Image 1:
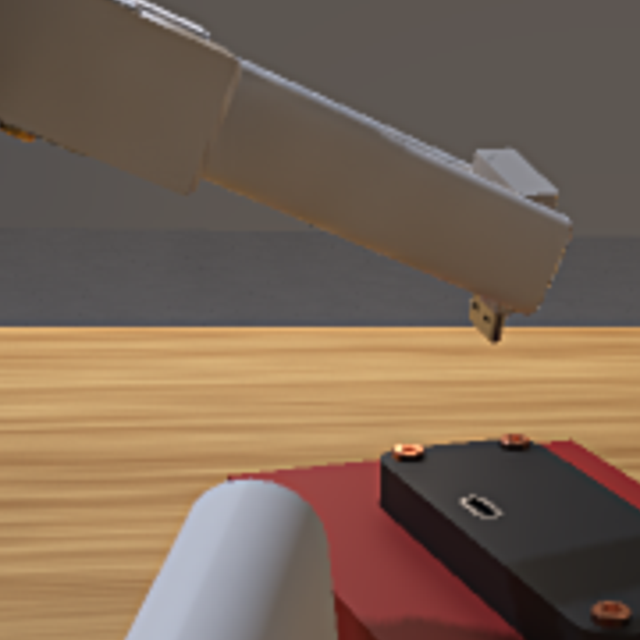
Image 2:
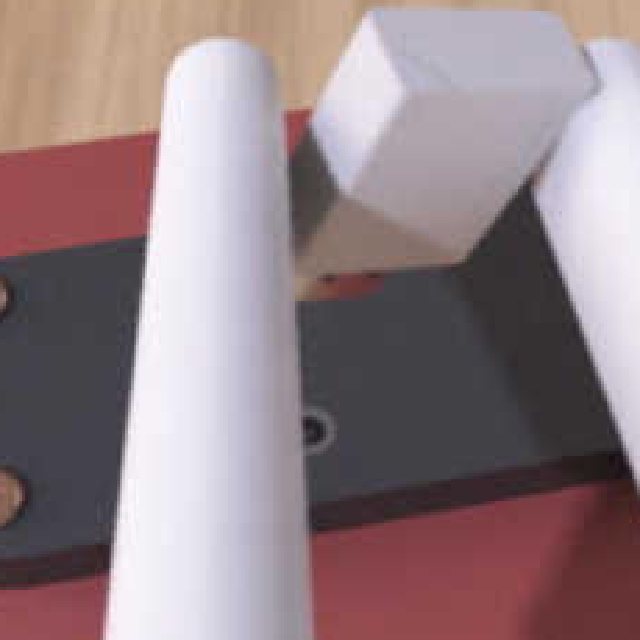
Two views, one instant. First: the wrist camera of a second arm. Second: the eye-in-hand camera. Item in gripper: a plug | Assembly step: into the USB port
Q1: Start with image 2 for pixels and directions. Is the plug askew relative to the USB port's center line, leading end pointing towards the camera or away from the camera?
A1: Towards

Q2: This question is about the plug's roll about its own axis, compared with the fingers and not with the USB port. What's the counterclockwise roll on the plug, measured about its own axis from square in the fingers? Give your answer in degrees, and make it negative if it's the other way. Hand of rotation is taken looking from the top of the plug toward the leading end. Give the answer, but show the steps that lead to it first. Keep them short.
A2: Across its leading end, its midline runs from [324, 272] to [334, 299]
Square in the fingers, that would run from [329, 272] to [330, 299]
So it's rolled about 17° counterclockwise
Final answer: 17

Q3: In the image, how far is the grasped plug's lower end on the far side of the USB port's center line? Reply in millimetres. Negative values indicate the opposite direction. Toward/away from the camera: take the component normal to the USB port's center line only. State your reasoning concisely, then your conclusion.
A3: Image 2: leading end at [329, 285], USB port at [282, 435]
Image 1: leading end at [484, 329], USB port at [480, 507]
Let g be the gap along the axis, d the offset away from image 2's camera, and s the offset to the right in image 2
s ≈ 3.0 mm
In image 2 it looks 11.5 mm out along the axis: 0.4 g + 0.92 d - 0.03 s = 11.5
In image 1 it looks 28.1 mm out along the axis: 0.94 g + 0.05 d - 0.34 s = 28.1
Solving: g = 31.0 mm, d = -0.9 mm
Final answer: -0.9

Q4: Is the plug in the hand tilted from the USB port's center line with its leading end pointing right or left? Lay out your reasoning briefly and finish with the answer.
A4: Leading end at [329, 285]
20 mm back along its center line: [436, 122]
If it were straight, that would be at [346, 131]
The difference has a component of 90.6 px right
At about 15.35 px/mm, that's 90.6 / 15.35 = 5.9 mm
Its top leans asin(5.9 / 20) = 17° that way, so its leading end points left
Final answer: Left
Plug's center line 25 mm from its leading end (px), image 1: [513, 185]
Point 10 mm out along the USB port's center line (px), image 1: [482, 450]
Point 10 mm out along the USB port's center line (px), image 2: [284, 391]
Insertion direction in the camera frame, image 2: [0.00, 0.61, 0.79]
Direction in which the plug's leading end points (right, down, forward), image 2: [-0.30, 0.64, 0.71]
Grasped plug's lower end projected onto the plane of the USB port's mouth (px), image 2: [312, 446]
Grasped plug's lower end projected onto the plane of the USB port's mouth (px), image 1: [478, 513]

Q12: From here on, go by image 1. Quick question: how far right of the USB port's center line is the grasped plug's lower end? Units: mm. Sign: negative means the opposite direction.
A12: -0.3
